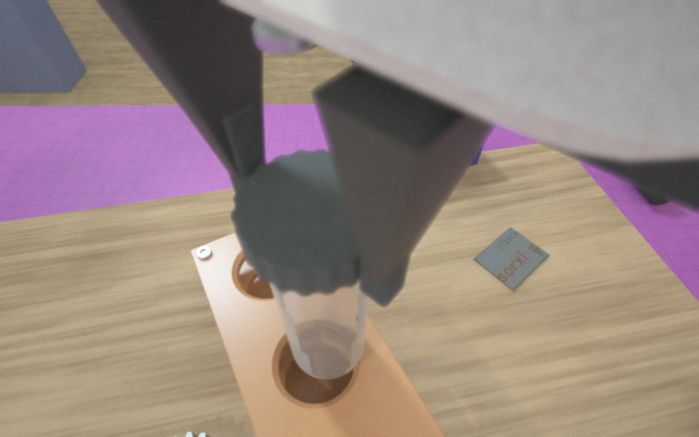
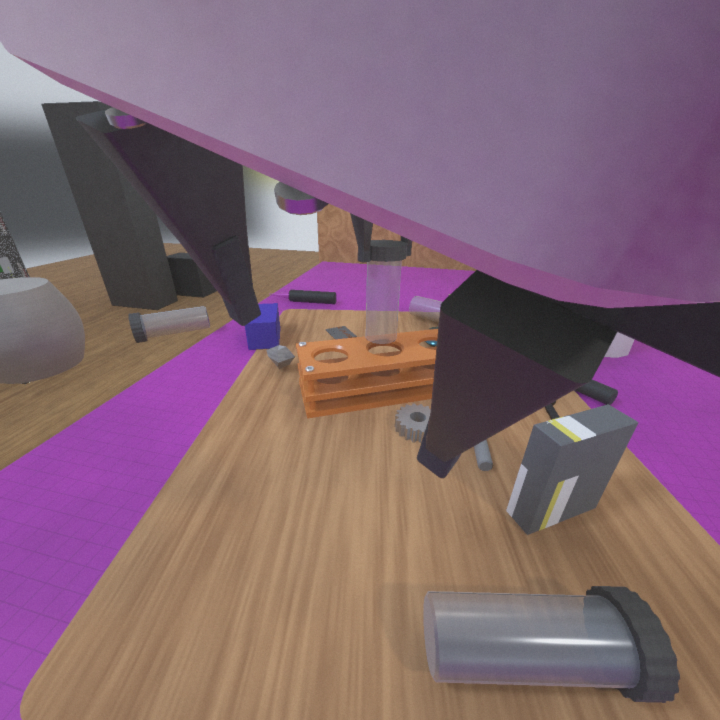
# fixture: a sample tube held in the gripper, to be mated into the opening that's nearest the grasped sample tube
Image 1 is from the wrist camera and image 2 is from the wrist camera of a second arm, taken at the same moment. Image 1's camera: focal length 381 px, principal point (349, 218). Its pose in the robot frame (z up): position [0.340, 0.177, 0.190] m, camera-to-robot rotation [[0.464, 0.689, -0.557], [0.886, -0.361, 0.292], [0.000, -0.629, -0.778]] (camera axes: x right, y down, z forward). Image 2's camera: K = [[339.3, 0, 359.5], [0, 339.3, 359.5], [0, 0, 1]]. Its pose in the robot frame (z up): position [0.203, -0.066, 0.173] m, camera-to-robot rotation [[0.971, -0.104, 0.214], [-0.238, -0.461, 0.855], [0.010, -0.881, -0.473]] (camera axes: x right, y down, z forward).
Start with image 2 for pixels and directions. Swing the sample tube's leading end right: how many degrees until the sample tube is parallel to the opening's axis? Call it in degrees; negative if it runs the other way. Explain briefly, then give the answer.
Leading end at (381, 338)
50 mm back along its center line: (383, 282)
If it were straight, that would be at (383, 282)
The difference has a component of 0.0 px right
At about 1.23 px/mm, that's 0.0 / 1.23 = 0.0 mm
Its top leans asin(0.0 / 50) = 0° that way
Final answer: 0

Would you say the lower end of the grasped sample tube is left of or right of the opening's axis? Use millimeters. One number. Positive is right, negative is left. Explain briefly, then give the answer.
Leading end at (381, 338), opening at (385, 347)
Gap along the axis ≈ 6.2 mm
Pushed straight in, it lands at (380, 344)
Its miss has a component of 4.4 px left
Scale that way ≈ 1.13 px/mm
Offset = 4.4 / 1.13 = 3.9 mm
Final answer: -3.9

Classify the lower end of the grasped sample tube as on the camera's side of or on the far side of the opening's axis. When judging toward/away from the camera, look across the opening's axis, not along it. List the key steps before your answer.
Image 2: leading end at (381, 338), opening at (385, 347)
Image 1: leading end at (328, 342), opening at (316, 360)
Let g be the gap along the axis, d the offset away from image 2's camera, and s the offset to the right in image 2
s ≈ -3.9 mm
In image 2 it looks 8.0 mm out along the axis: 0.9 g + 0.44 d = 8.0
In image 1 it looks 5.8 mm across the axis (right is positive): 1.0 d - 0.09 s = 5.8
Solving: g = 6.2 mm, d = 5.4 mm
Final answer: far side
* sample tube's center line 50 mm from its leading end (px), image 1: (320, 274)
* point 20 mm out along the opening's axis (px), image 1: (312, 341)
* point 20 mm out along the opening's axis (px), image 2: (386, 326)
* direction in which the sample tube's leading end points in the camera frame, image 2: [-0.01, 0.88, 0.47]
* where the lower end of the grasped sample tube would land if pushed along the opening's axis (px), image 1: (328, 348)
